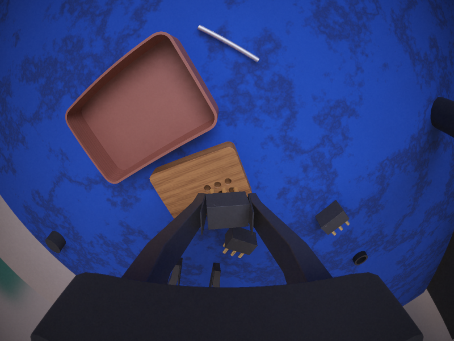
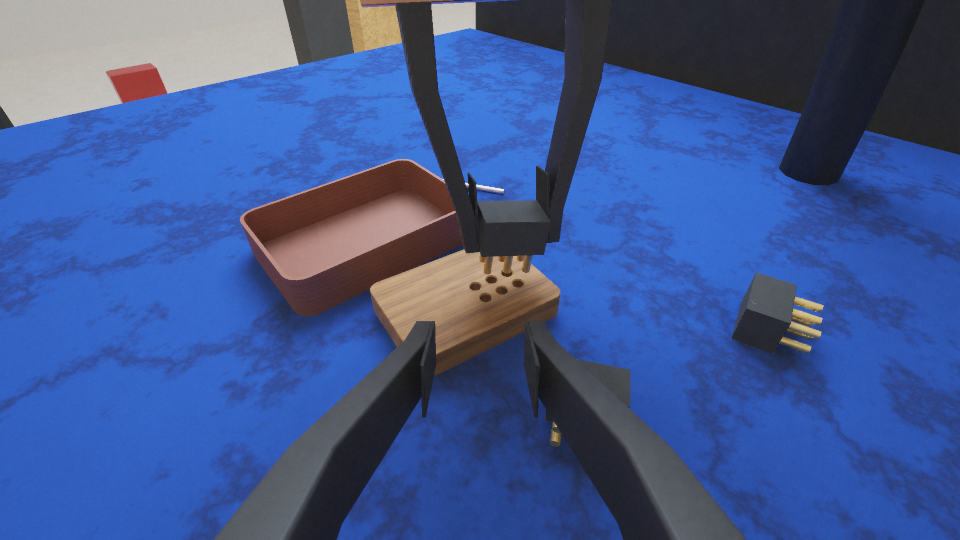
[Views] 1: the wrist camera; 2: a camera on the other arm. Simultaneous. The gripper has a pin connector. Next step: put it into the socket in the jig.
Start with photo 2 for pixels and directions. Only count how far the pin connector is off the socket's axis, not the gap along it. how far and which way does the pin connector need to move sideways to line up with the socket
4 mm left
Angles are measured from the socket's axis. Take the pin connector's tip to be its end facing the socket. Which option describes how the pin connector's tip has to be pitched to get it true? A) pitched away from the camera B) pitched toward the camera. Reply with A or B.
A
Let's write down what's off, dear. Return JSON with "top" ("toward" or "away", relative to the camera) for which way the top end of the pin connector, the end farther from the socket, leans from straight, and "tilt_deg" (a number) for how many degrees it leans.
{"top": "away", "tilt_deg": 4.2}
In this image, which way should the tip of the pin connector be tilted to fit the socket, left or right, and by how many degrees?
Right, 5.9 degrees
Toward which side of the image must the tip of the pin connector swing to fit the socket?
Right
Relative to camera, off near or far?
Far
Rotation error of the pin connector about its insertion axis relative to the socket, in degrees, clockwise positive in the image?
+20.7
